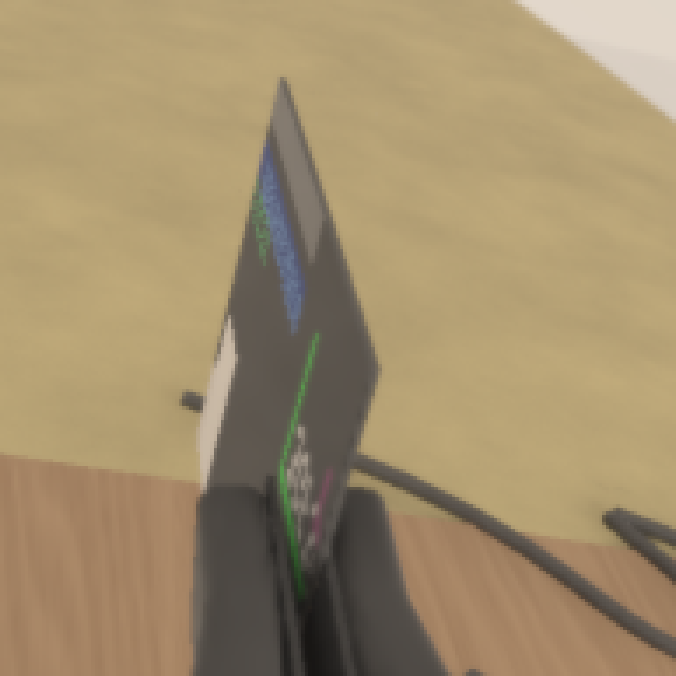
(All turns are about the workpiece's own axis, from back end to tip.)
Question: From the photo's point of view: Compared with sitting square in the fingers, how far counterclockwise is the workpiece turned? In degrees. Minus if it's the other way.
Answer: -9
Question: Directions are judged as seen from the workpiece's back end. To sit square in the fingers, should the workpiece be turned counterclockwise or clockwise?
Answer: Counterclockwise
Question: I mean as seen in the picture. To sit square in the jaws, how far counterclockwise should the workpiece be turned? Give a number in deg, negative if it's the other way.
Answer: 9
